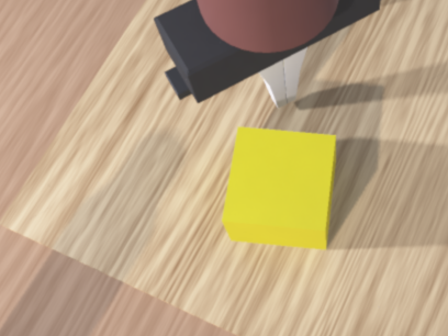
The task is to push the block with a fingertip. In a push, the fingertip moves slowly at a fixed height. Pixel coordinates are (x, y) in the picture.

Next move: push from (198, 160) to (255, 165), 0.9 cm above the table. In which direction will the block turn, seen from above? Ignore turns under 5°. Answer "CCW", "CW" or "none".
CW
